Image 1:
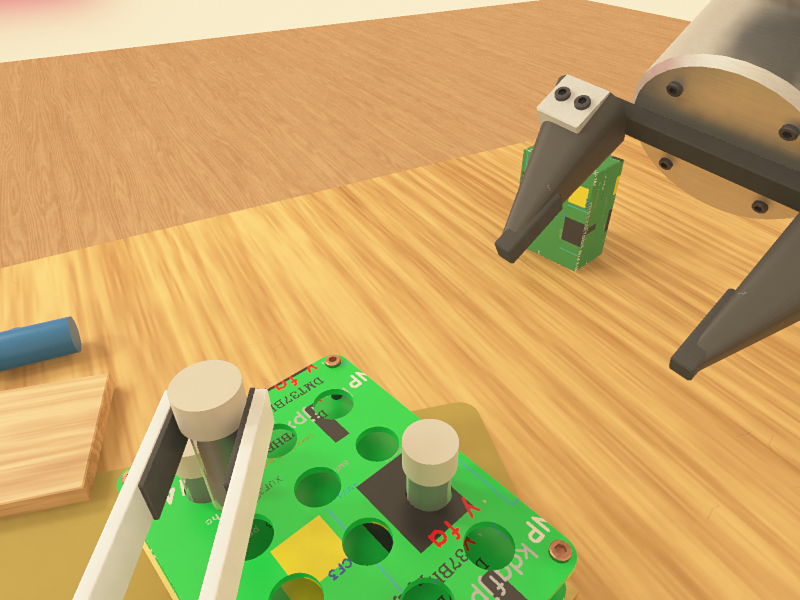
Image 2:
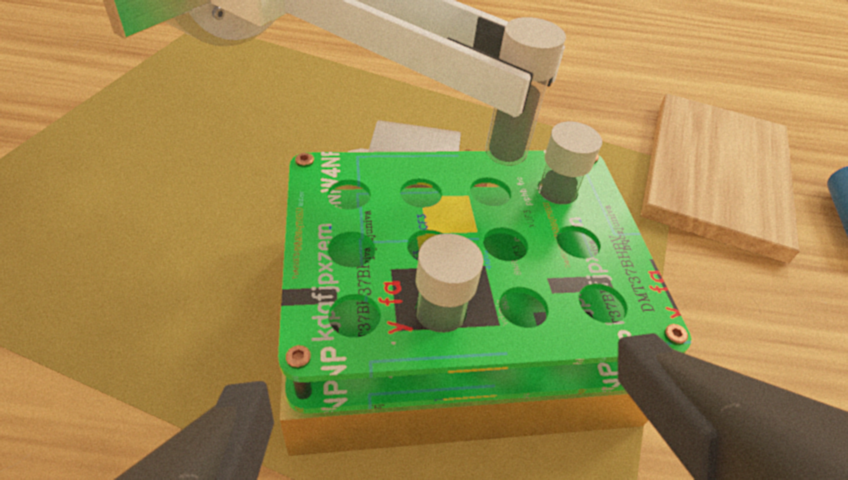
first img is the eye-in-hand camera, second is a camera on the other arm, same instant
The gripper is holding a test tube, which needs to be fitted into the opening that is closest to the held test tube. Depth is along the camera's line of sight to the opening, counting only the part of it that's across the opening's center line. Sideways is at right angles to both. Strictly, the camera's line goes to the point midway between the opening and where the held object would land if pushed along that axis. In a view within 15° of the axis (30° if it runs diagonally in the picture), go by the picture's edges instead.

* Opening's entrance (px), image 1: (248, 536)
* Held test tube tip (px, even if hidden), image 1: (238, 493)
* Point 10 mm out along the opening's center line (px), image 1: (242, 517)
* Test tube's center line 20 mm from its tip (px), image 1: (224, 448)
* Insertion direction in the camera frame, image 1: [0.00, 0.80, 0.60]
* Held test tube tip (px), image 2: (505, 153)
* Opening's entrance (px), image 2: (490, 191)
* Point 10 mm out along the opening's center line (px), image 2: (495, 170)
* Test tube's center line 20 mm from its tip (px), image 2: (517, 103)
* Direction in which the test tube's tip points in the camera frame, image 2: [-0.09, 0.67, 0.74]
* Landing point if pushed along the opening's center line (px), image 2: (495, 193)
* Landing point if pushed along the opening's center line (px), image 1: (249, 530)
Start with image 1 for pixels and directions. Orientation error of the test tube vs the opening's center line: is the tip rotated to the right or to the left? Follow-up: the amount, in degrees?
0°
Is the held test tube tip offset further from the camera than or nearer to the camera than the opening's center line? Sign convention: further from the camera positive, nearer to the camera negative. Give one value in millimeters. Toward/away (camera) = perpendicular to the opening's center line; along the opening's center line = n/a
2
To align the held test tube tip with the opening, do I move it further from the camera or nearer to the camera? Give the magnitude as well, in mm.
2 mm nearer
